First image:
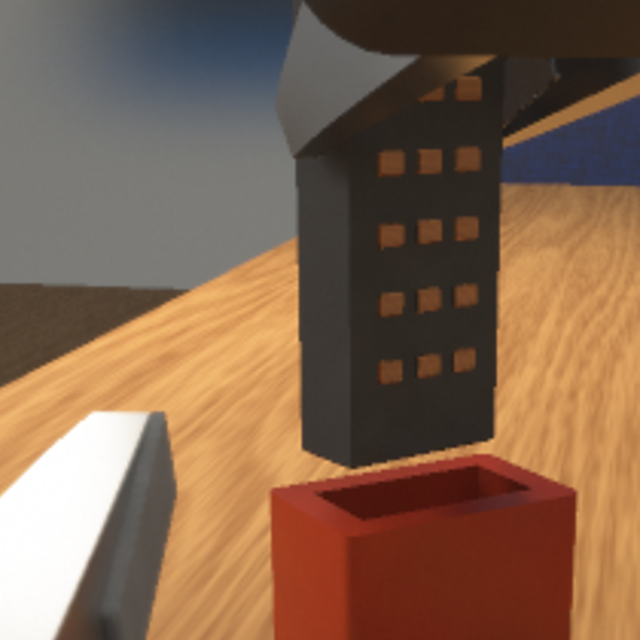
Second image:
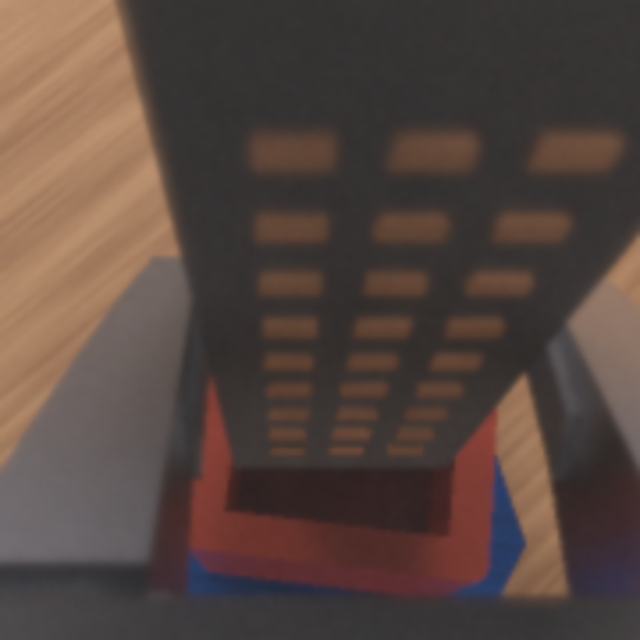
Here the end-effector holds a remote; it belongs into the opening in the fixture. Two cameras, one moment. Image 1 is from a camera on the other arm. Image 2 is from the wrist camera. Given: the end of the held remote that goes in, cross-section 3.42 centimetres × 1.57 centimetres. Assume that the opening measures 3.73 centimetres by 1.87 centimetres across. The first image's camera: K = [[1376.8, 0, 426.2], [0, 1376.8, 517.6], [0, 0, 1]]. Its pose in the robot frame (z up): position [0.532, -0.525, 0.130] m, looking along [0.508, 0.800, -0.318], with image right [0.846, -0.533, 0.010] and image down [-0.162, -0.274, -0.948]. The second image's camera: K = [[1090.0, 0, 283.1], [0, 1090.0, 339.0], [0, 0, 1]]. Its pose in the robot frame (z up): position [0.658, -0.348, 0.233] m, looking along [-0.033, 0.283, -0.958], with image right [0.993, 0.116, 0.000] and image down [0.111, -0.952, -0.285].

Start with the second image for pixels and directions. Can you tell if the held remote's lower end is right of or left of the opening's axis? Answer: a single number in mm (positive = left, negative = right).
0.7

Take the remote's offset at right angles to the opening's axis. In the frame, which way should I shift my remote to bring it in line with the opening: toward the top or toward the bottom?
bottom

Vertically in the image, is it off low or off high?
High

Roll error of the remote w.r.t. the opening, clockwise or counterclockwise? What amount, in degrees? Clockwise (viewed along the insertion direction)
7° counterclockwise

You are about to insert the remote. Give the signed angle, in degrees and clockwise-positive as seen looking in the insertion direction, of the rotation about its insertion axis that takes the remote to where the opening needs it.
+7°
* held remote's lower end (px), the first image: (399, 446)
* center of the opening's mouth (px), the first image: (424, 491)
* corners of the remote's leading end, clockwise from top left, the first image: (306, 452), (442, 425), (489, 440), (351, 469)
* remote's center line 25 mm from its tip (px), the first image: (400, 315)
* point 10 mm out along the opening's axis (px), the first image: (424, 439)
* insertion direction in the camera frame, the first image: [-0.01, 0.95, 0.32]
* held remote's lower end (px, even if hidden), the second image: (339, 419)
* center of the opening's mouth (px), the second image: (342, 468)
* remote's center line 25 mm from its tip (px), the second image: (348, 381)
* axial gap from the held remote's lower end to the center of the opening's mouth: 7.3 mm
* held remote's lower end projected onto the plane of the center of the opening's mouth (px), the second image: (337, 429)
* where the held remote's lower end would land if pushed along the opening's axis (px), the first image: (399, 483)

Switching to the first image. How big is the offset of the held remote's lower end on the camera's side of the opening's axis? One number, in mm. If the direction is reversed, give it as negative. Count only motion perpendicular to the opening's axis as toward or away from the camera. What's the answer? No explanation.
-4.8

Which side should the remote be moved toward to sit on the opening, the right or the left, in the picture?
right
